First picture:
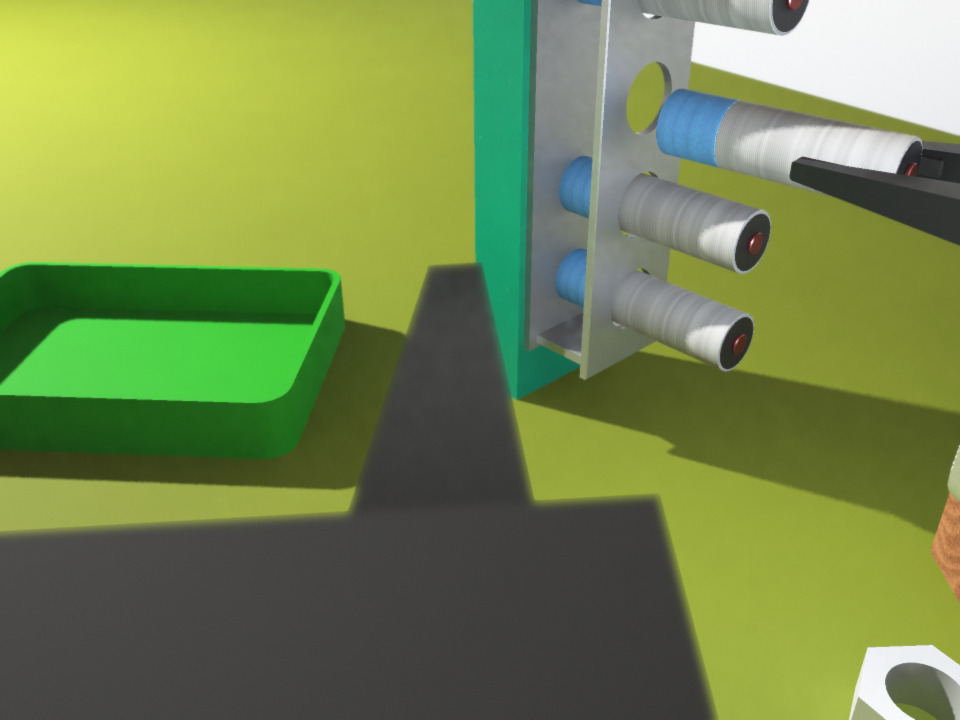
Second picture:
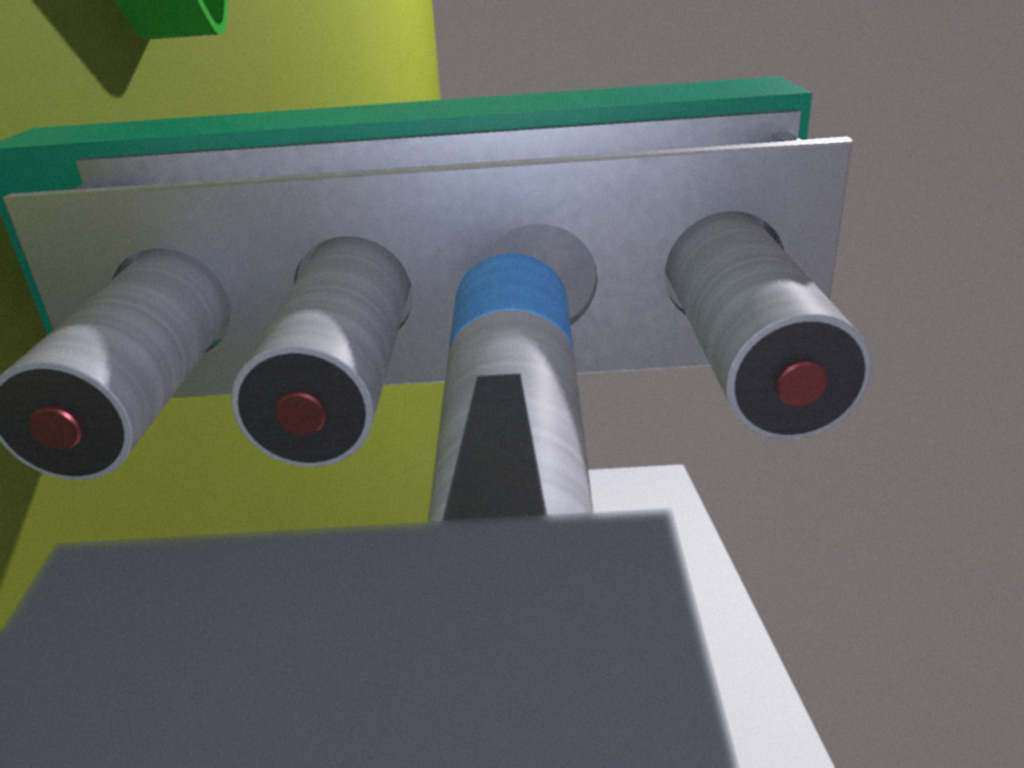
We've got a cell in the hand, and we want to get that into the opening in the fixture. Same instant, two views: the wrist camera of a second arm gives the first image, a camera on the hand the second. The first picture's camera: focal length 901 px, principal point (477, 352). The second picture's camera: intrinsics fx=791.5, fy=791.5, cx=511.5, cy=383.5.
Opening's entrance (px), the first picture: (649, 98)
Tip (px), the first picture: (673, 121)
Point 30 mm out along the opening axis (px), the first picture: (739, 120)
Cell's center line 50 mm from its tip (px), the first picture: (846, 161)
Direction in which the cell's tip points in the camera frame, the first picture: [-0.74, -0.35, 0.58]
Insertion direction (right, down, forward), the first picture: [-0.67, -0.37, 0.64]
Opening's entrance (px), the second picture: (537, 281)
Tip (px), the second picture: (511, 303)
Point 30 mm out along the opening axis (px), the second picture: (545, 361)
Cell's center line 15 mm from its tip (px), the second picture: (511, 352)
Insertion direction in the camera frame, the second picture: [-0.01, -0.48, 0.87]
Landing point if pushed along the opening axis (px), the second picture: (510, 283)
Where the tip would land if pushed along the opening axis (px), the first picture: (648, 115)
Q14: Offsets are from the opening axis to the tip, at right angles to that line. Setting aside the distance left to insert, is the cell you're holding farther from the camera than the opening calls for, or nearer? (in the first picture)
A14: Farther
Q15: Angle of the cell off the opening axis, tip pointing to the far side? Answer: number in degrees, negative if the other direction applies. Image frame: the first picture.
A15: -5
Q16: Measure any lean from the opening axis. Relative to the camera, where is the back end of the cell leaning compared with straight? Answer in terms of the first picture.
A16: Away from the camera
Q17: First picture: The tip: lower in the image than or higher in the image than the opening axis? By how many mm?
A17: Lower, 4.4 mm
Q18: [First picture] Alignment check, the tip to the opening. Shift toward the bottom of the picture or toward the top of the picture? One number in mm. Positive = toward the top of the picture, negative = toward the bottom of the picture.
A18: 4.4
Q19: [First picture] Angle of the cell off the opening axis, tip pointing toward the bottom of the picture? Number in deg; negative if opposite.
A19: 1
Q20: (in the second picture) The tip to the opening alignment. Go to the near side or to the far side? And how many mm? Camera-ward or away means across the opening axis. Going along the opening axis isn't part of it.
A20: 0.0 mm
